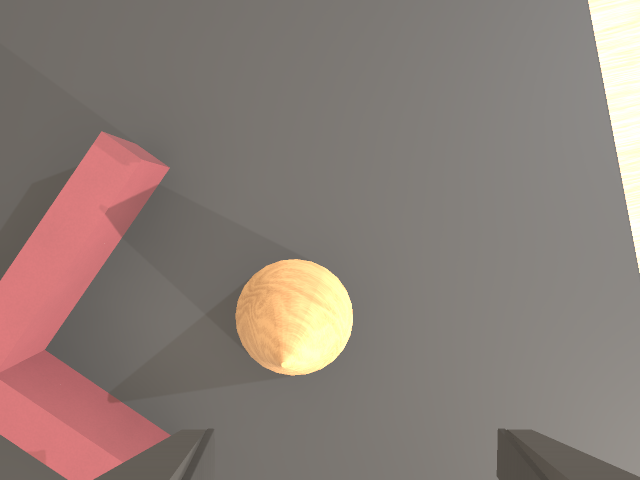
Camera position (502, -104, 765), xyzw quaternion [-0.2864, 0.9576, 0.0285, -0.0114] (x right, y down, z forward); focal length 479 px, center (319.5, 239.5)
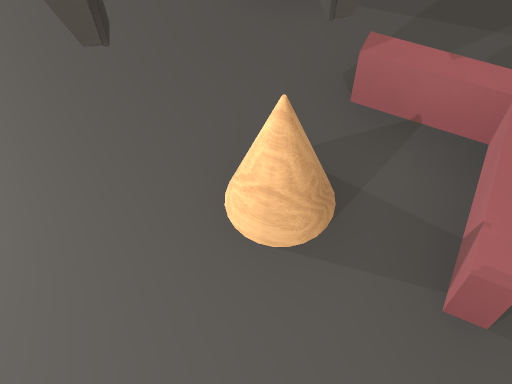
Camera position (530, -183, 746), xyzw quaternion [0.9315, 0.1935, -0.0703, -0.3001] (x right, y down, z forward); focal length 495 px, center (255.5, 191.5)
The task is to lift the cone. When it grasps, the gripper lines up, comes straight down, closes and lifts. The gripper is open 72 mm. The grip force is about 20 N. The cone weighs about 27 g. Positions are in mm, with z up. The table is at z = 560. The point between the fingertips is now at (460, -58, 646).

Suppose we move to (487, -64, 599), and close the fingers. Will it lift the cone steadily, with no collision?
Yes.

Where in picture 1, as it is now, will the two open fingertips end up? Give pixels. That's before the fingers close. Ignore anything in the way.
(185, 329) and (391, 329)

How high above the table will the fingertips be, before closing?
39 mm
